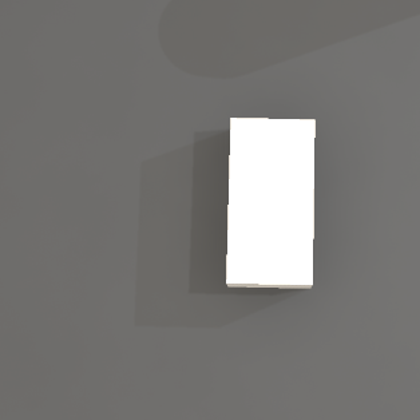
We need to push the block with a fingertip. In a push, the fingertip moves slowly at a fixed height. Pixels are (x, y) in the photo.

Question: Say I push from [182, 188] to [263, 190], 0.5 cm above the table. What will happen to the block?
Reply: It slides, and turns clockwise by about 25° (seen from above).
